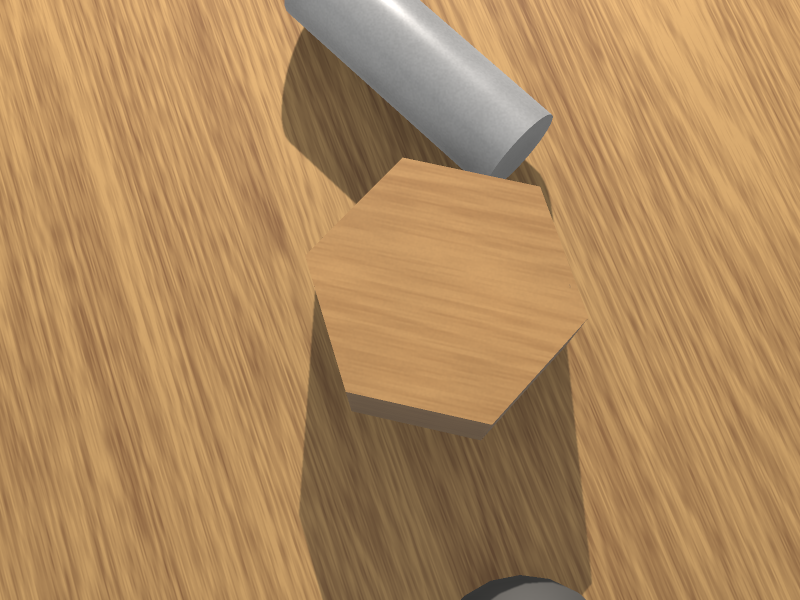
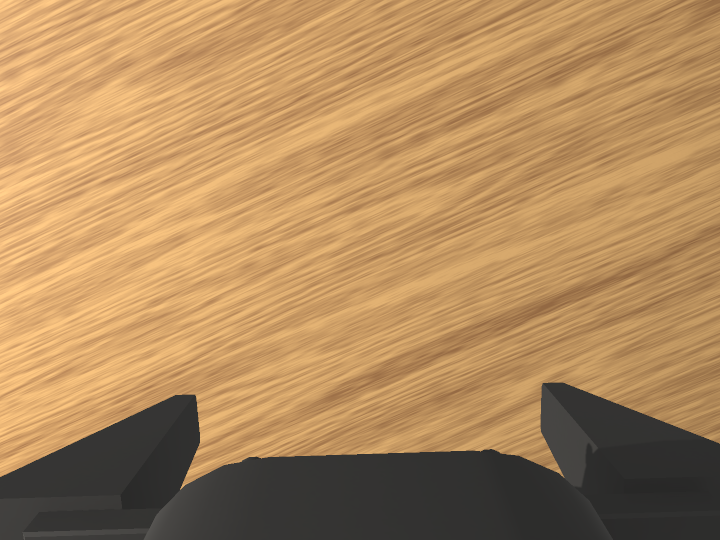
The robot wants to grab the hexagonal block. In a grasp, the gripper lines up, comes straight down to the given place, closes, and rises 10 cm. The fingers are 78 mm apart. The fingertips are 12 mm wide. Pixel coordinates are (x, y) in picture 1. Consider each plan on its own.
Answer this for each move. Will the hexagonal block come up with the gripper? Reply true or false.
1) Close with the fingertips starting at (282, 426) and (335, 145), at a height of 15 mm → false
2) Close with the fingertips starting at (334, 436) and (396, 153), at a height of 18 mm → true
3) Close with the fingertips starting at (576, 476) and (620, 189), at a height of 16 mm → false
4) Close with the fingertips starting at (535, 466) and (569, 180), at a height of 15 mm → false
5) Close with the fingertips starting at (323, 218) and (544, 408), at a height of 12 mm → true
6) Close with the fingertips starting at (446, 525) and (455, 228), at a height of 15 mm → false
